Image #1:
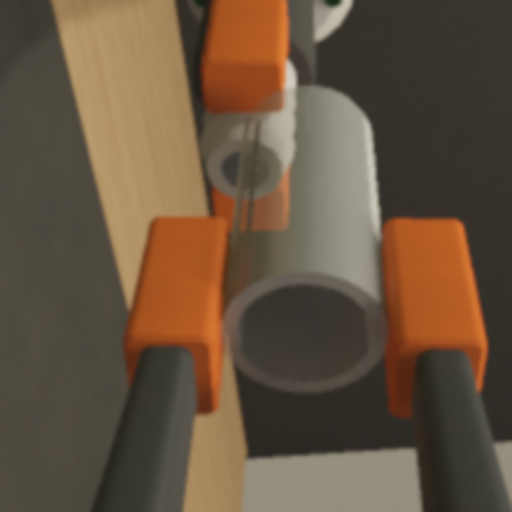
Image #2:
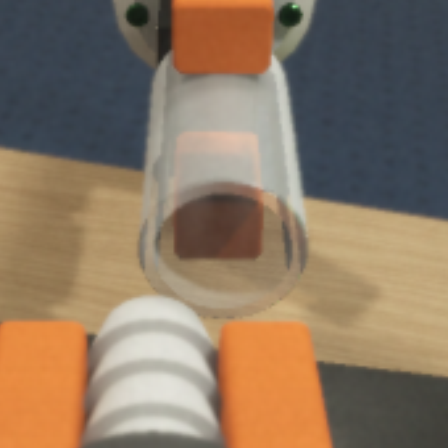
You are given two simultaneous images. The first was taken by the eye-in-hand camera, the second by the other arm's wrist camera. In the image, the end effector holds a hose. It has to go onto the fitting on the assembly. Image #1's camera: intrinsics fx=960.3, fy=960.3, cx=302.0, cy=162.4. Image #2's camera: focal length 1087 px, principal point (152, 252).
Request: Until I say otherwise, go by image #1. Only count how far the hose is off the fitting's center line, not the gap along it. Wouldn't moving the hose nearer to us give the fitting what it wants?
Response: No

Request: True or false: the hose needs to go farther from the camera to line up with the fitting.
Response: True

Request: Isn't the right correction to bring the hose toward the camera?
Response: No

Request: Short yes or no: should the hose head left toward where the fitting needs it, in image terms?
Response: Yes

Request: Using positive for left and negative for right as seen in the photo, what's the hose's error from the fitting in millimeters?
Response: -9.2 mm

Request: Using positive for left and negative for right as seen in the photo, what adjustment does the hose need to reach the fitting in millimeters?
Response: +9.2 mm

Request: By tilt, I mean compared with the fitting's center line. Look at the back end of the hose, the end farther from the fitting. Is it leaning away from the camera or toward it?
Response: Toward it

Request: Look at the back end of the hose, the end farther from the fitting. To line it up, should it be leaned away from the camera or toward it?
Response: Away

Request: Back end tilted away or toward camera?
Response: toward
